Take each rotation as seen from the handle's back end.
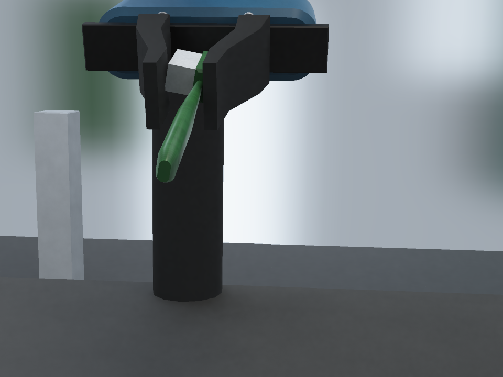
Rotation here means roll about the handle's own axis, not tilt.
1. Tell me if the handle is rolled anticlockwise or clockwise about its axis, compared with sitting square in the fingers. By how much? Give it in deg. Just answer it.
anticlockwise, 11°
